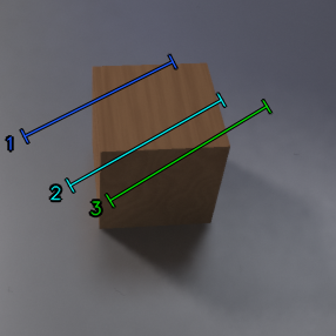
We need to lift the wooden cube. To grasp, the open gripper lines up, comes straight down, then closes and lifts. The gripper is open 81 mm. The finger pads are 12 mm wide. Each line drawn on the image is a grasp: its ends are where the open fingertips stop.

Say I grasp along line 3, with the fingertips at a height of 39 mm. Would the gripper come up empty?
Yes
